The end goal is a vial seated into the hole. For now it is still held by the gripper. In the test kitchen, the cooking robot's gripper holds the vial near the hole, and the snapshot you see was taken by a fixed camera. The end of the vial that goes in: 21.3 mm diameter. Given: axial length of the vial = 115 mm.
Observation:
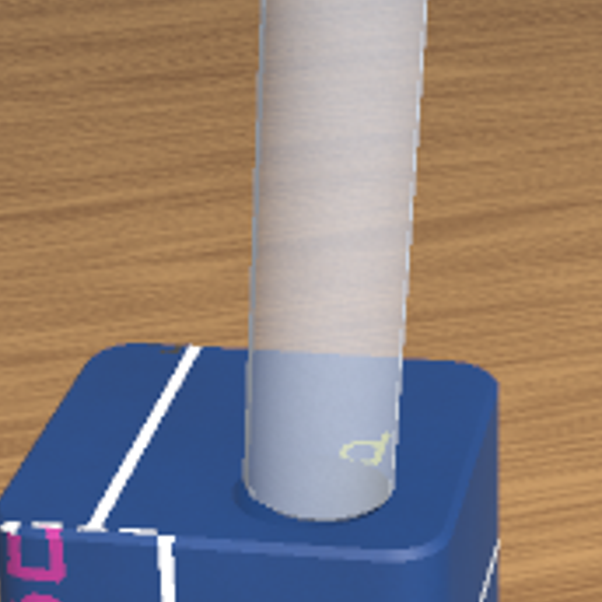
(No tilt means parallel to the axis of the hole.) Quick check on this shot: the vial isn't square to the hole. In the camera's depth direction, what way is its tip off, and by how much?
Away from the camera, 4°

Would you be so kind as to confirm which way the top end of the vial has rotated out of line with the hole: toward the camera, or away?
Toward

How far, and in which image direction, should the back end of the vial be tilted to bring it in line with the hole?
4° to the left

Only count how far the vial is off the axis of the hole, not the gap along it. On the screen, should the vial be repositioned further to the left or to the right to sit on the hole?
It should be repositioned further to the left.

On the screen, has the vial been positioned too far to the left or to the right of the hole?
It has been positioned too far to the right.
